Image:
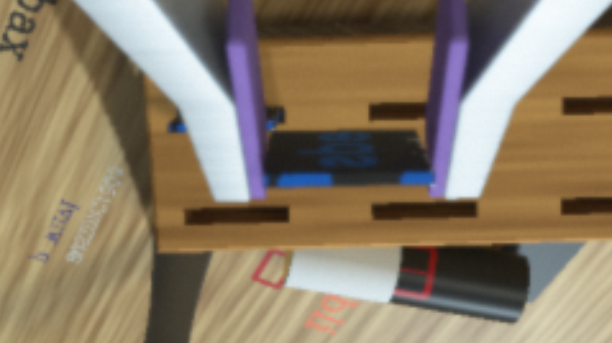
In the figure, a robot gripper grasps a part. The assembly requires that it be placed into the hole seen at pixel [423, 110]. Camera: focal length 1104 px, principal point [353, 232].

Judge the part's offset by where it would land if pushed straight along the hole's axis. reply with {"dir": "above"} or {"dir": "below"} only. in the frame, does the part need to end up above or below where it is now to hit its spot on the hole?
{"dir": "below"}
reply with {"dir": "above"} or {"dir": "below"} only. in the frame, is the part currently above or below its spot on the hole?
{"dir": "above"}
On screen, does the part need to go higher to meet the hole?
No
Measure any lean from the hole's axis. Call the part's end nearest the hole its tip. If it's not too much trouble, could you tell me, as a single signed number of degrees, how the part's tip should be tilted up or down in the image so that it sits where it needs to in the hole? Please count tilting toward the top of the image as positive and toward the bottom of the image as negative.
-3°
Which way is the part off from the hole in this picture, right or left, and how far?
Left, 17 mm
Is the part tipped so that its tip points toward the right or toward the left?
Its tip points toward the left.
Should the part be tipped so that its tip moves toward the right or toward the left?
Its tip should move toward the right.
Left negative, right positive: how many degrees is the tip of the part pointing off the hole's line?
-3°
